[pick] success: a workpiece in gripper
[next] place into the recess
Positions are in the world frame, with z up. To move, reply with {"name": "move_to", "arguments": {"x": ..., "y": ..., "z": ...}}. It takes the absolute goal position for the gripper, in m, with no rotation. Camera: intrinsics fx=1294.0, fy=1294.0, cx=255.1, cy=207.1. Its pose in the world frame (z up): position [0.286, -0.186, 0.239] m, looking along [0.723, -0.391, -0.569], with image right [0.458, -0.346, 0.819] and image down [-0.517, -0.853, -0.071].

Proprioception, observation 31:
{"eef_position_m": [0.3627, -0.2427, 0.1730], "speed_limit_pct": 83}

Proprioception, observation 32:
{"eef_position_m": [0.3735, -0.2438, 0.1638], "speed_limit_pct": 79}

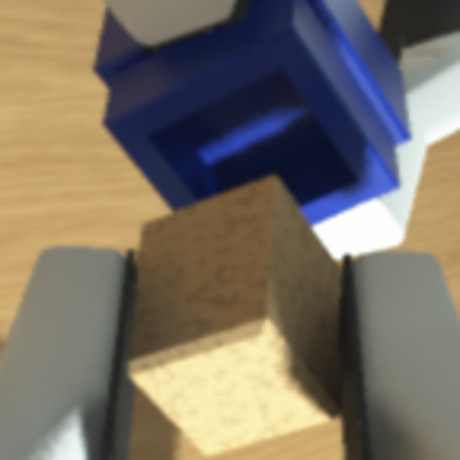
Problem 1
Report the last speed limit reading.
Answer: 79%
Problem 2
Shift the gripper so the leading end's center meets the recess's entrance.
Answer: {"name": "move_to", "arguments": {"x": 0.3807, "y": -0.2378, "z": 0.1634}}
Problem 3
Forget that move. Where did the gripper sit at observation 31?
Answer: [0.3627, -0.2427, 0.1730]
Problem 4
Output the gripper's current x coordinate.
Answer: 0.3735
